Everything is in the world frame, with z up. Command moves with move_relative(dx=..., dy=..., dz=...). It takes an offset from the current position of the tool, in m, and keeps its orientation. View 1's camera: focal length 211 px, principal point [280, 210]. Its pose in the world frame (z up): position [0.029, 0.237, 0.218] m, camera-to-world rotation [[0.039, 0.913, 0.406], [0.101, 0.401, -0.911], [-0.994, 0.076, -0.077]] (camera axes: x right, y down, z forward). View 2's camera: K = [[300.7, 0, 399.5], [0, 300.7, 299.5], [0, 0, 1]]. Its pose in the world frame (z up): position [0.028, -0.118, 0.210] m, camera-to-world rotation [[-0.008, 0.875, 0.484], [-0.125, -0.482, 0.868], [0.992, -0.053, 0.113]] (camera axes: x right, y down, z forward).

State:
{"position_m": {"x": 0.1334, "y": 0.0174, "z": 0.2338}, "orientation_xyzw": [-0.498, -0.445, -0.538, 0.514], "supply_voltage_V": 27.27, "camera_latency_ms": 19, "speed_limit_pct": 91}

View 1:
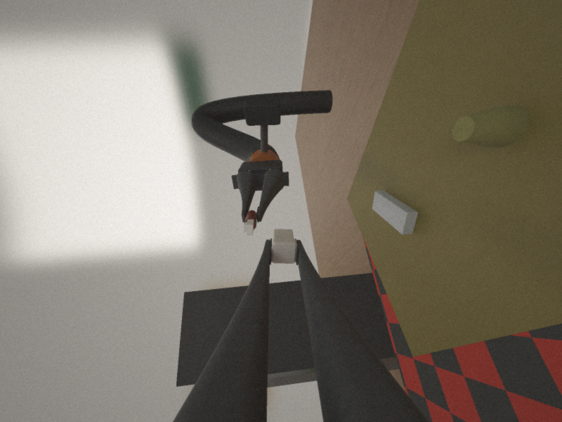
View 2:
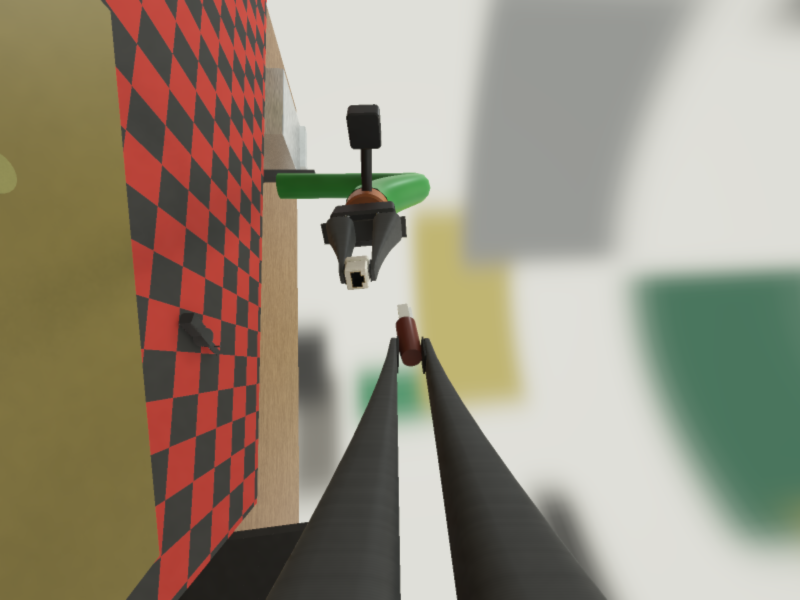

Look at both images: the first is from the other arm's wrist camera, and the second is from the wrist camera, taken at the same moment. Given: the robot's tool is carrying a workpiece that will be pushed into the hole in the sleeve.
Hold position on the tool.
move_relative(dx=0.0000, dy=0.0000, dz=0.0000)
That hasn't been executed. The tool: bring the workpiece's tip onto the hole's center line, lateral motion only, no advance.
move_relative(dx=-0.0088, dy=0.0021, dz=-0.0318)
